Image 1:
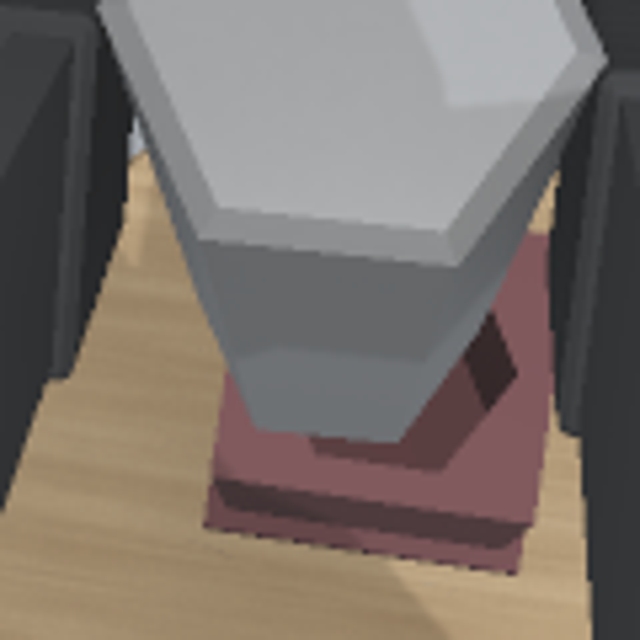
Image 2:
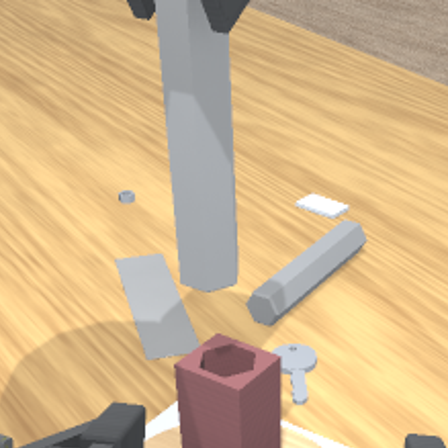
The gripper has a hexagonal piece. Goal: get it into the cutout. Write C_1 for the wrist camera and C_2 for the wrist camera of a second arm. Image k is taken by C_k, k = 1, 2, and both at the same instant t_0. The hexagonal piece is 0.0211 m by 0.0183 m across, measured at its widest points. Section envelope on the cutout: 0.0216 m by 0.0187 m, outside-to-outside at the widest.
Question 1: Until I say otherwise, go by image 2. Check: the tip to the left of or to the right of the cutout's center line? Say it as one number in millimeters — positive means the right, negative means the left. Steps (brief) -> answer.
Tip at (210, 278), cutout at (227, 360)
Gap along the axis ≈ 30.7 mm
Pushed straight in, it lands at (214, 358)
Its miss has a component of 13.0 px to the left
Scale that way ≈ 2.86 px/mm
Offset = 13.0 / 2.86 = 4.5 mm
So: -4.5
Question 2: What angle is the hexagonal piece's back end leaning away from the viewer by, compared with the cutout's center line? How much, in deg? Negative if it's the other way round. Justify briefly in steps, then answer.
Tip at (210, 278)
50 mm back along its center line: (199, 125)
If it were straight, that would be at (201, 124)
The difference has a component of 0.7 px toward the viewer
At about 1.22 px/mm, that's 0.7 / 1.22 = 0.6 mm
Its back end leans asin(0.6 / 50) = 1° that way, so its tip points away from the viewer
So: -1
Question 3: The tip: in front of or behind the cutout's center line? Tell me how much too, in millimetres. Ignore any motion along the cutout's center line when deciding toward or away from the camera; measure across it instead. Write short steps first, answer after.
Tip at (210, 278), cutout at (227, 360)
Gap along the axis ≈ 30.7 mm
Pushed straight in, it lands at (214, 358)
Its miss has a component of 3.0 px away from the viewer
Scale that way ≈ 1.57 px/mm
Offset = 3.0 / 1.57 = 1.9 mm
So: 1.9 mm behind
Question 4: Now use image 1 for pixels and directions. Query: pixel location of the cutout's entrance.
(393, 356)
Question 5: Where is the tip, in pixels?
(338, 317)
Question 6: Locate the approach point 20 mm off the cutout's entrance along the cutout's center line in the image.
(400, 327)
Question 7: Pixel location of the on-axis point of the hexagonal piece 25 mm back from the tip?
(340, 274)
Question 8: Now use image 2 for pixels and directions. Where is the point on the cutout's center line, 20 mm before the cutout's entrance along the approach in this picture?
(225, 309)
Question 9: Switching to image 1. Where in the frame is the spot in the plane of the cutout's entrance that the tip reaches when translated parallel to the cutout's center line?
(336, 363)
